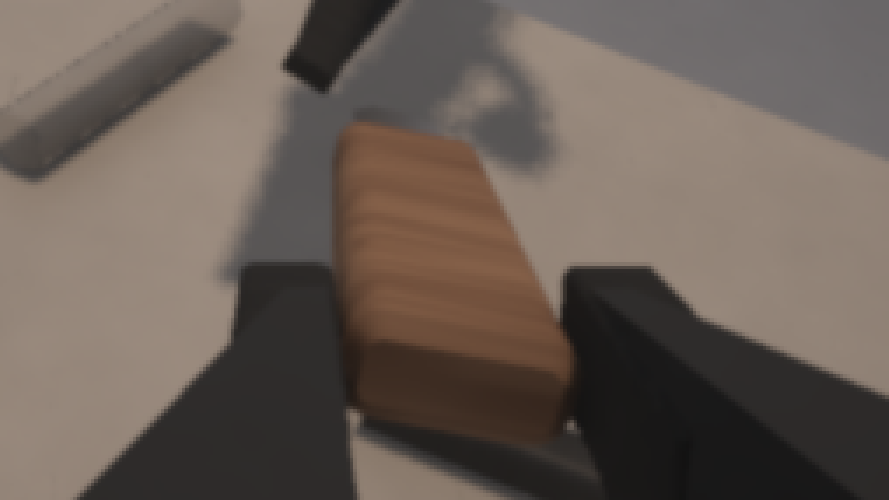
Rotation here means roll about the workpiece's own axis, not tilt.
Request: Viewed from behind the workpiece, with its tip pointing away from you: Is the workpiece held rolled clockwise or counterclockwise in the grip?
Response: Clockwise
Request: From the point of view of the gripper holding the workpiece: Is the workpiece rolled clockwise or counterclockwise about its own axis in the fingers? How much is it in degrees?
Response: 11 deg clockwise
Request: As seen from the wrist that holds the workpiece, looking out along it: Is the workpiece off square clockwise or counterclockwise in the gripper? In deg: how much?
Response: 11 deg clockwise
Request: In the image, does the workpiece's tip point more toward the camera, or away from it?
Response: Away
